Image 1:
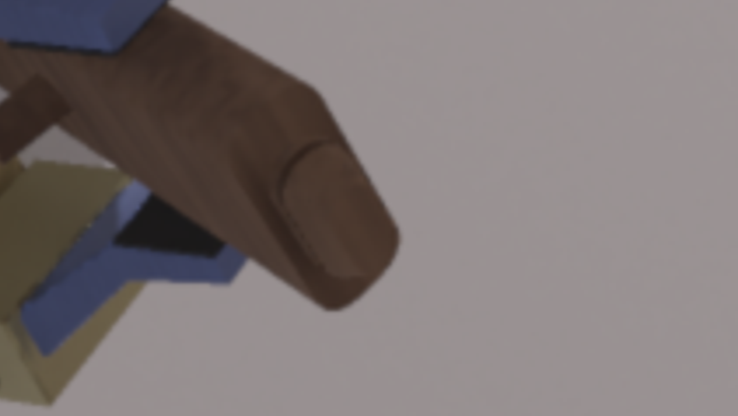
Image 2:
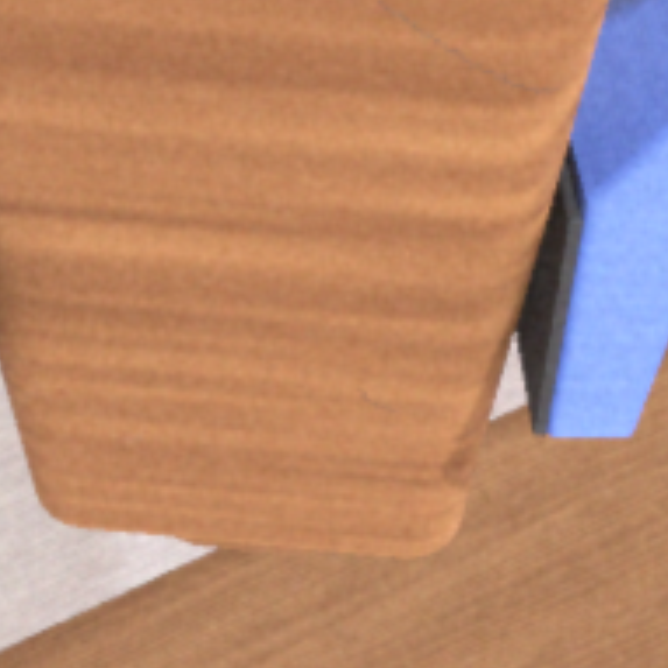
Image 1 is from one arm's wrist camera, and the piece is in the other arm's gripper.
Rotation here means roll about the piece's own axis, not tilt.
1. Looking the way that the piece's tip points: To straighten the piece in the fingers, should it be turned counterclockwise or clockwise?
counterclockwise
